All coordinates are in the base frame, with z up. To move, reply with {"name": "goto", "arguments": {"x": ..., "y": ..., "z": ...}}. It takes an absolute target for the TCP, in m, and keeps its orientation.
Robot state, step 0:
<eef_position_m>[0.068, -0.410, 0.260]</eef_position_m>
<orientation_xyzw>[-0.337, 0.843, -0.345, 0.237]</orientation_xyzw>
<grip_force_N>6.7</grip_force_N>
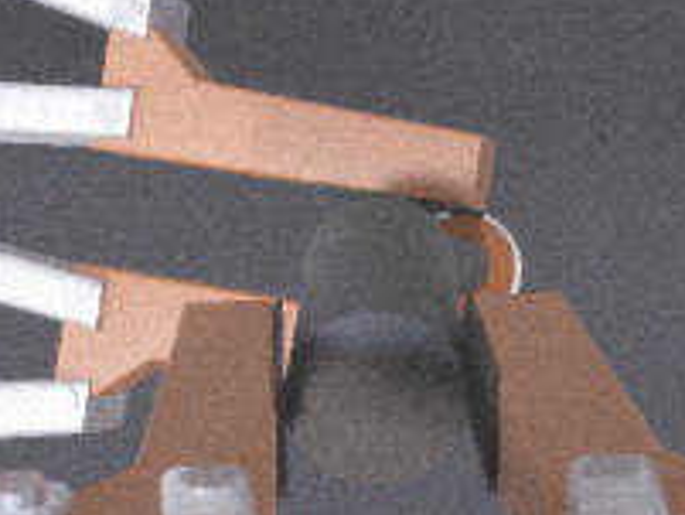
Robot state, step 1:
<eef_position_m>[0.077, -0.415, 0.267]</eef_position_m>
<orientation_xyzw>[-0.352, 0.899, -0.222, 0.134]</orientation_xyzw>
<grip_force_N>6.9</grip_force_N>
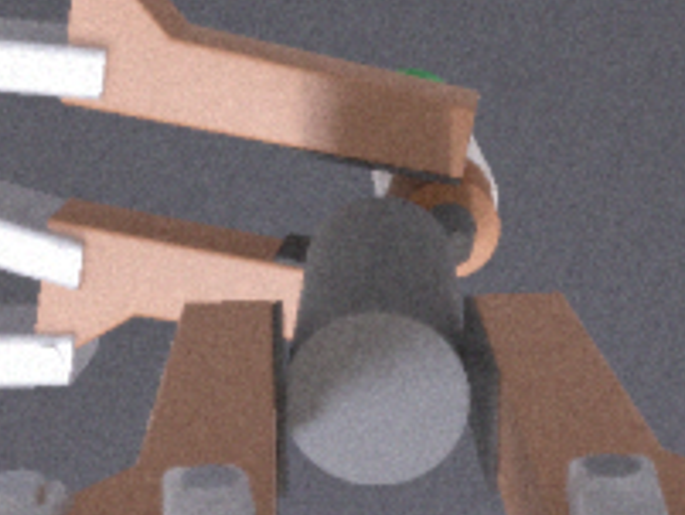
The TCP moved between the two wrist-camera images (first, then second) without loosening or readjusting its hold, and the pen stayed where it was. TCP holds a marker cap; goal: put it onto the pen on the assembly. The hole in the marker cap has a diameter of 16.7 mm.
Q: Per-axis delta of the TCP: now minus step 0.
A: [0.009, -0.005, 0.007]

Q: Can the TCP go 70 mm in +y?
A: {"name": "goto", "arguments": {"x": 0.077, "y": -0.345, "z": 0.267}}
